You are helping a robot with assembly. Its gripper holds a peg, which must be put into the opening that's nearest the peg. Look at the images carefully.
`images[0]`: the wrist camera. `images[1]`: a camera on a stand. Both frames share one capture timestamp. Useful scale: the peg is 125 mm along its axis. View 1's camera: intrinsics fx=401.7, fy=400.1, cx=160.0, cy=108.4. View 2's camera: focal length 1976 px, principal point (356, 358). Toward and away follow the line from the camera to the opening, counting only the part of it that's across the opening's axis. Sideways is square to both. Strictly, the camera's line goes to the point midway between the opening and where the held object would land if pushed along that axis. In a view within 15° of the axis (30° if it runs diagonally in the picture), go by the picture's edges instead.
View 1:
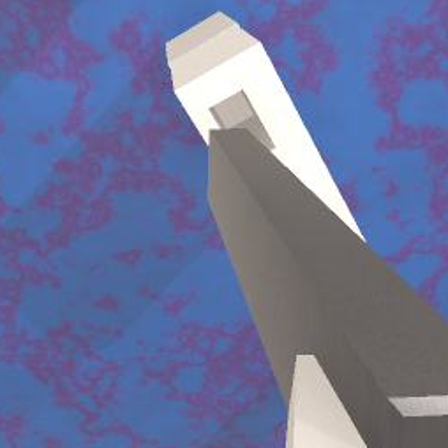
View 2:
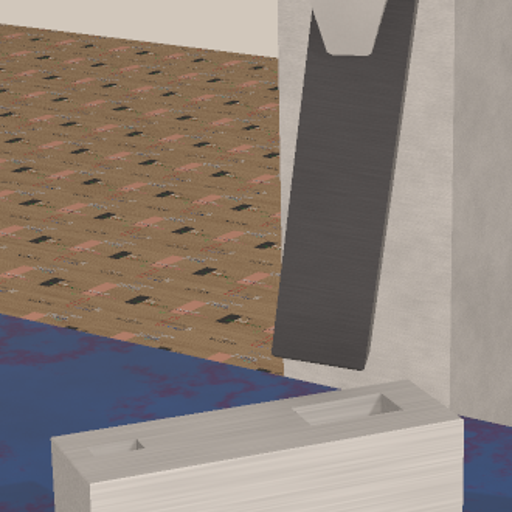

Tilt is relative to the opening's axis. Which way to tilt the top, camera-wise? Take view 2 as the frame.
Away from the camera.

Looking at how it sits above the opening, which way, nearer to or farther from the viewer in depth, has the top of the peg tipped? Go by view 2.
Toward the viewer

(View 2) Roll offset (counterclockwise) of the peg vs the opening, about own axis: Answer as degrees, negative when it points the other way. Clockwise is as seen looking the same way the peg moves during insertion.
-31

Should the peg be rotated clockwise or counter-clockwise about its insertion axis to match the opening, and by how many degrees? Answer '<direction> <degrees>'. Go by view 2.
counter-clockwise 31

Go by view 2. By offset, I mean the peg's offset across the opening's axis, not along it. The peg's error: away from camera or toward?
Away from the camera.

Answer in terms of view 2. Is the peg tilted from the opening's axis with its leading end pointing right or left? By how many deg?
7° left

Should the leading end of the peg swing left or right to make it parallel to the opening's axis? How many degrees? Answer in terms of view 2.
7° right
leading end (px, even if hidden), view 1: (226, 163)
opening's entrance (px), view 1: (242, 128)
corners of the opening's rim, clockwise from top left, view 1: (208, 108), (243, 89), (276, 147), (242, 165)
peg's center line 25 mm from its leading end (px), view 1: (240, 186)
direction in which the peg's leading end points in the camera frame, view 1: [-0.05, -0.20, 0.98]
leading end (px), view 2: (320, 356)
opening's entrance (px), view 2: (347, 408)
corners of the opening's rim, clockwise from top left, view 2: (290, 407), (381, 392), (403, 409), (311, 425)
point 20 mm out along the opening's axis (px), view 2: (346, 351)
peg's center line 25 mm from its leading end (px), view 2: (329, 286)
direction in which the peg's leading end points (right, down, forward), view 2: [-0.13, 0.91, 0.39]
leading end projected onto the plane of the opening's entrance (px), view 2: (320, 397)
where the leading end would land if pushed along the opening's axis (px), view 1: (220, 149)

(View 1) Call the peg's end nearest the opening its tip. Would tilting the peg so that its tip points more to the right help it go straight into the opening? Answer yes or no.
yes

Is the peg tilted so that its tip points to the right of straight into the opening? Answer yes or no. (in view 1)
no

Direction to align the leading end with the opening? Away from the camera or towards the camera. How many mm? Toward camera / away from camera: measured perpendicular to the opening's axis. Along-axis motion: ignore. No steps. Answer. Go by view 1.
5.1 mm towards

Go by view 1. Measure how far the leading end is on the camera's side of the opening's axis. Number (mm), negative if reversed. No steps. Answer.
-5.1

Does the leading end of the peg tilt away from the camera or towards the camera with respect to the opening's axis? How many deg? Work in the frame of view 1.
6° away

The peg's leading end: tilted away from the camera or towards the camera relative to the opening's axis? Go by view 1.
away
